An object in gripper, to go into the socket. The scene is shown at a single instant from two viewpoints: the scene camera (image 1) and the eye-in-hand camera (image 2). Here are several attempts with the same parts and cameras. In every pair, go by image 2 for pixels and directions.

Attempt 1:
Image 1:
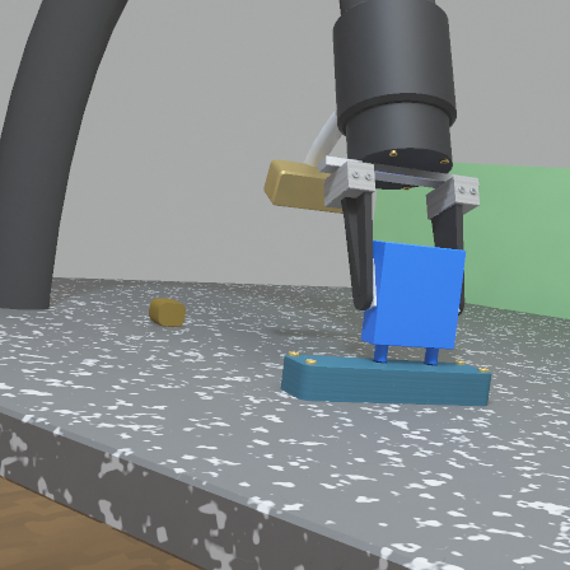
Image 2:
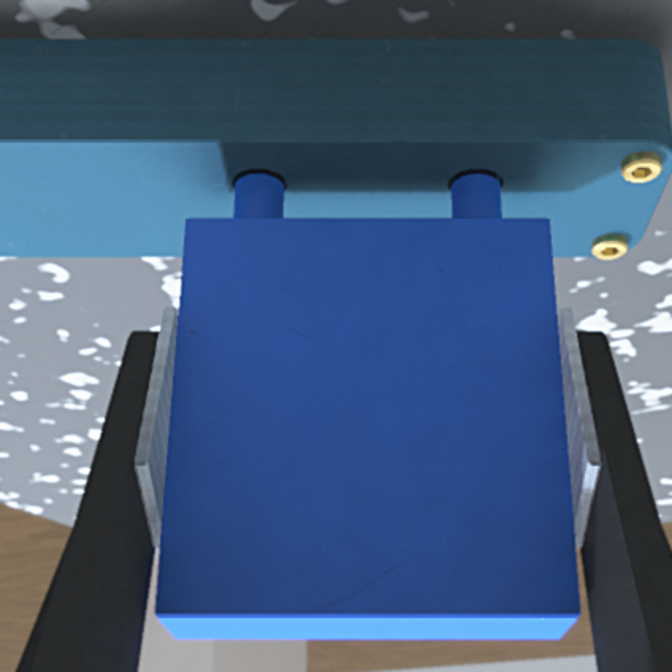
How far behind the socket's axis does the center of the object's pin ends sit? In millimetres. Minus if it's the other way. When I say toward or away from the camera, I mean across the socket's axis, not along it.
0.0
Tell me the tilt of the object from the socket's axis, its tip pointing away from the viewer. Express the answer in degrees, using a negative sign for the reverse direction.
0.0
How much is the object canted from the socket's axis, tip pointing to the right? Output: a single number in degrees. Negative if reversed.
0.0
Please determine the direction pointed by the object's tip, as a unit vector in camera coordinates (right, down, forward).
[0.00, -0.91, 0.42]

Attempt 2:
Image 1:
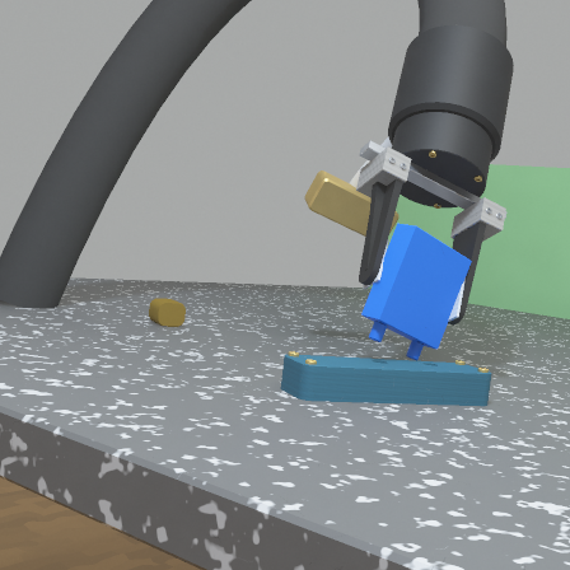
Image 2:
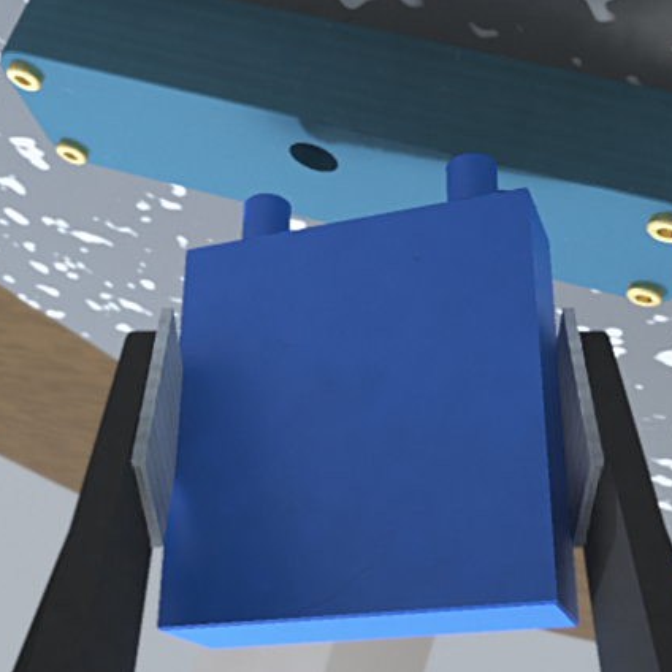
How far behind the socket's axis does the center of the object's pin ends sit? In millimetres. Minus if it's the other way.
-6.0
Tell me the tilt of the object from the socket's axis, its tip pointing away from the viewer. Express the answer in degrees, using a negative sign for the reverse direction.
7.3
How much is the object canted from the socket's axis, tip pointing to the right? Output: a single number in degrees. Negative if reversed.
-17.1
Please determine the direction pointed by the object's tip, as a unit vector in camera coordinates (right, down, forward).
[0.00, -0.91, 0.42]

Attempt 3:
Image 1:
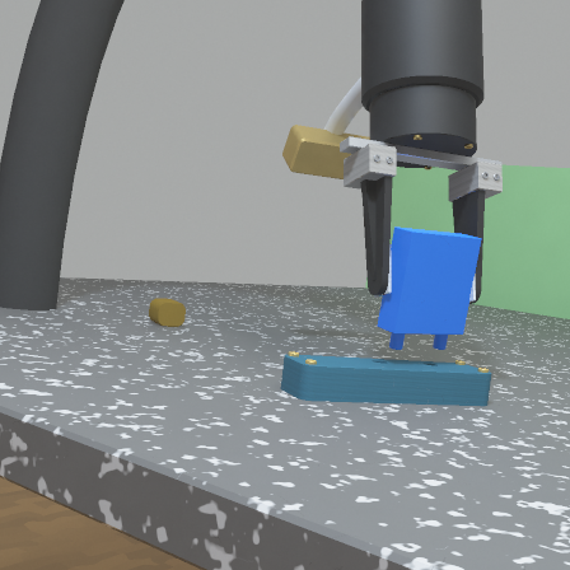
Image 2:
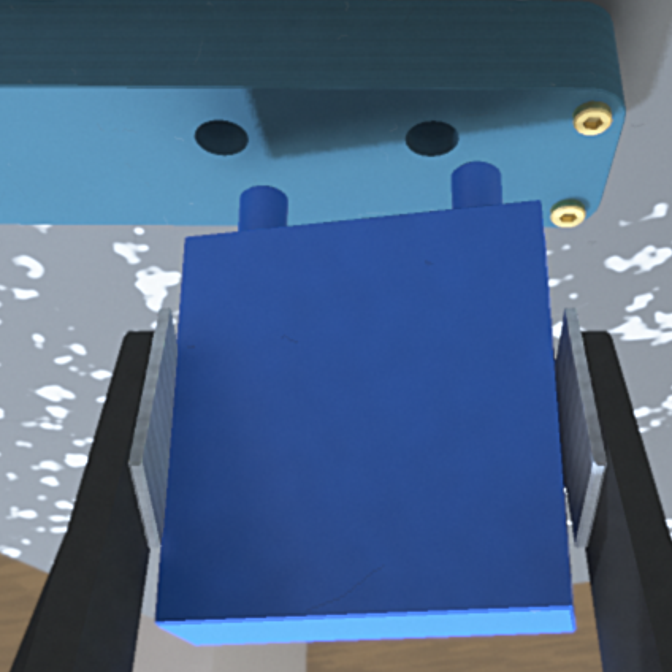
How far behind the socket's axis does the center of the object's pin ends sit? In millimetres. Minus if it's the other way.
0.2
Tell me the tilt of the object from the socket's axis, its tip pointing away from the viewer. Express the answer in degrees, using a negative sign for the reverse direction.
-5.8
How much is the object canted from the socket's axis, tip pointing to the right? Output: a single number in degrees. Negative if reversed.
-0.5
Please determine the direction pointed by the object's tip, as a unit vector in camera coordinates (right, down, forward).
[0.00, -0.91, 0.42]

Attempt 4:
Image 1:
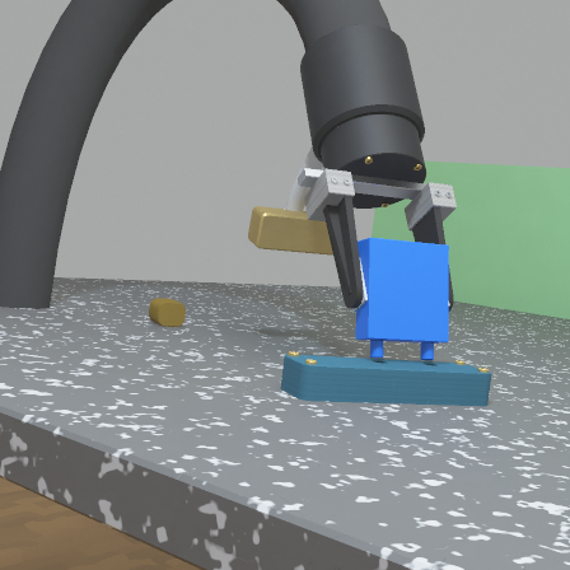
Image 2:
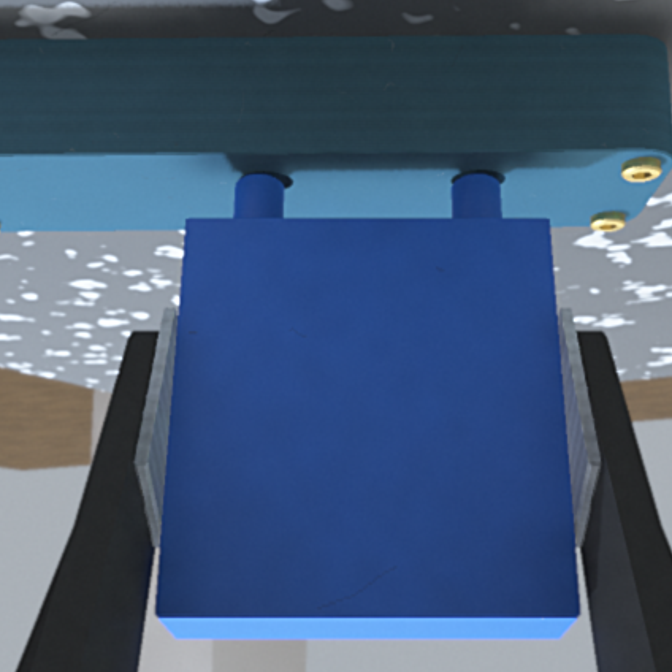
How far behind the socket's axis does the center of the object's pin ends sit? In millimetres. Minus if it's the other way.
-2.8
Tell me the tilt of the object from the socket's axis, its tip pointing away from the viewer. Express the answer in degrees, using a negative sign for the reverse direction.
11.8
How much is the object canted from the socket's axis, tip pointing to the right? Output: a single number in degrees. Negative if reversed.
0.5
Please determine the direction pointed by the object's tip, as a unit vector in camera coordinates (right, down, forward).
[0.00, -0.91, 0.42]
